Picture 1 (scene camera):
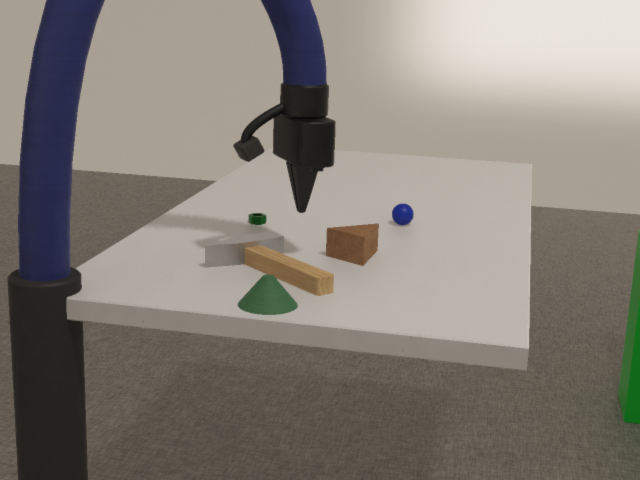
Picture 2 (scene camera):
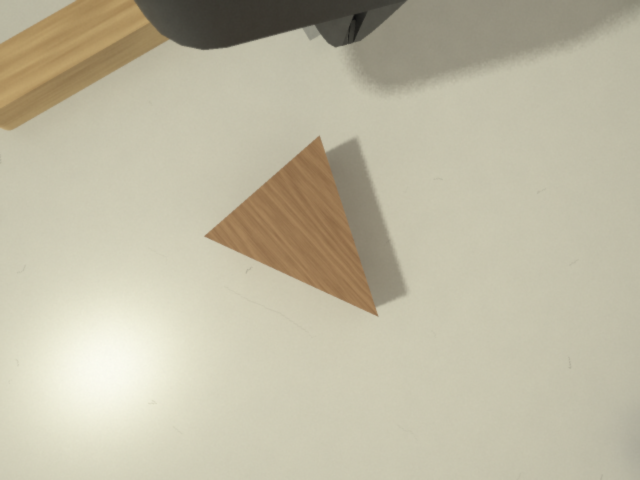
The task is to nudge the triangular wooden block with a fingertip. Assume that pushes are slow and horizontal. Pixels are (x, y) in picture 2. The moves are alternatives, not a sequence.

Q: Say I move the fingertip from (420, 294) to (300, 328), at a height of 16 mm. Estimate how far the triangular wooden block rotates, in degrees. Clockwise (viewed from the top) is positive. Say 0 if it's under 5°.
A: 48

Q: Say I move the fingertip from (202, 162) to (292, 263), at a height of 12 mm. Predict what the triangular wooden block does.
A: It slides, and turns counterclockwise by about 35° (seen from above).

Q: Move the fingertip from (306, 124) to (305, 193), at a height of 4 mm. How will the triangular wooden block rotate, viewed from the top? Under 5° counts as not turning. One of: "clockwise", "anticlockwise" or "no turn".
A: clockwise
